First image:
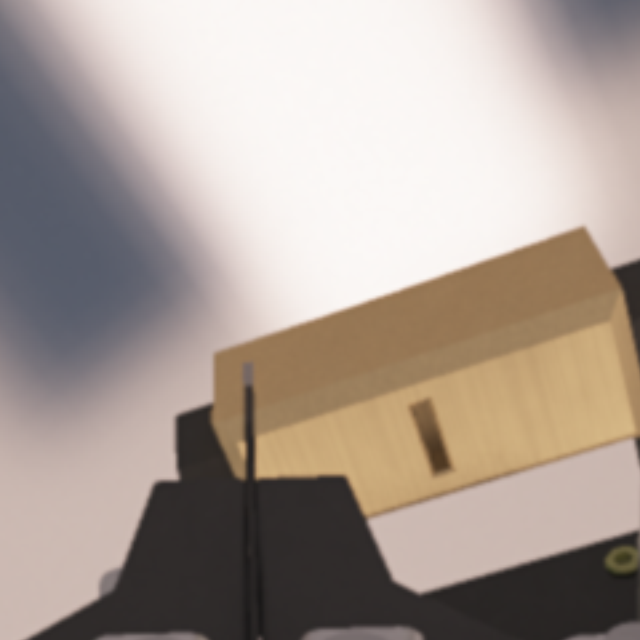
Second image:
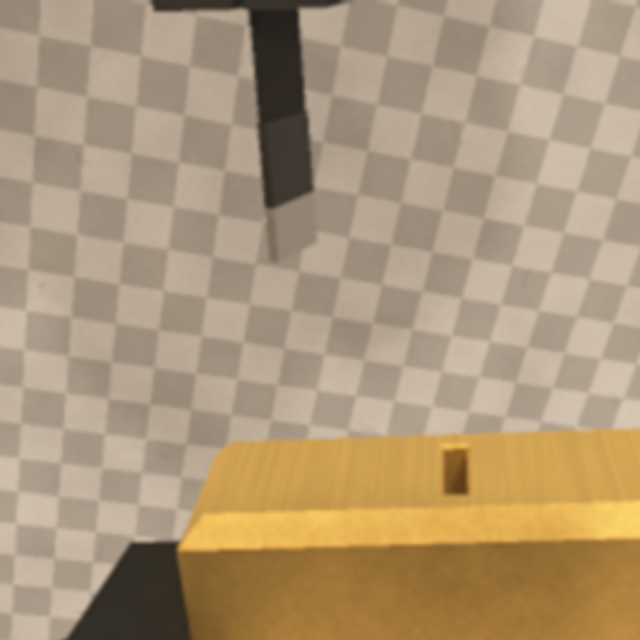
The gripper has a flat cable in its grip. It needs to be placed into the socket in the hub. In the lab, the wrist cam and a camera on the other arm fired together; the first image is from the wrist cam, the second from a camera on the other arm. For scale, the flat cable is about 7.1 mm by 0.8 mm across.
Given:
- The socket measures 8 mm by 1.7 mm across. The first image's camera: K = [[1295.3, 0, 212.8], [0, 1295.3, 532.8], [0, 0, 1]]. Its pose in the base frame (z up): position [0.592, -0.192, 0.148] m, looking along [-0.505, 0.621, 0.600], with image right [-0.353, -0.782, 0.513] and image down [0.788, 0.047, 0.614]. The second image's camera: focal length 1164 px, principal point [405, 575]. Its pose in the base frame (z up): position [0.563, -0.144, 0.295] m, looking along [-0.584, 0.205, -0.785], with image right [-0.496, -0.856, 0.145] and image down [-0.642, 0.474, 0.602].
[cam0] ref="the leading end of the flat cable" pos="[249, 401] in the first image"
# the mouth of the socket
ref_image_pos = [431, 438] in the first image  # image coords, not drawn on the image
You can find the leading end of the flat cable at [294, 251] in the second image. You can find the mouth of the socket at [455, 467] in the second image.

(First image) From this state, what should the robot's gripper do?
Swing the flat cable's rear end 2 deg farther from the camera, pivoting on its tip. Roll it 19 deg counterclockwise, as seen from its rear end. Shift the flat cable 15.0 mm right and 13.6 mm farther from the camera. Then push it straight in.
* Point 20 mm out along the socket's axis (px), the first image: [464, 569]
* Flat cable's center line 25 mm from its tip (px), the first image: [253, 582]
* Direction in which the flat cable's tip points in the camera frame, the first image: [0.01, -0.55, 0.83]
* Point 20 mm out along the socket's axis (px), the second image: [447, 178]
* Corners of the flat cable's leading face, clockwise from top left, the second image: [269, 262], [308, 241], [317, 242], [278, 262]
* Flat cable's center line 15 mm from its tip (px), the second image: [277, 43]
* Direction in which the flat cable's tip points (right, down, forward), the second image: [0.04, 0.88, 0.47]
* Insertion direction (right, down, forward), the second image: [0.05, 0.86, 0.50]
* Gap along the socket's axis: 11.6 mm
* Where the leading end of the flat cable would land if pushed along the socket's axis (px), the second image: [307, 390]
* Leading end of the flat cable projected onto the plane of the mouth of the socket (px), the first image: [247, 335]

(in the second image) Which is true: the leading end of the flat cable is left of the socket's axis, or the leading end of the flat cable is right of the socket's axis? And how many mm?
Left, 11.0 mm

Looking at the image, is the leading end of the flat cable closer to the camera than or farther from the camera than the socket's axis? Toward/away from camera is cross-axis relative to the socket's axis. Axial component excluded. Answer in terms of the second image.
Farther

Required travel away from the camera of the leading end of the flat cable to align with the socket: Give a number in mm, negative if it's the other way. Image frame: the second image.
-17.0
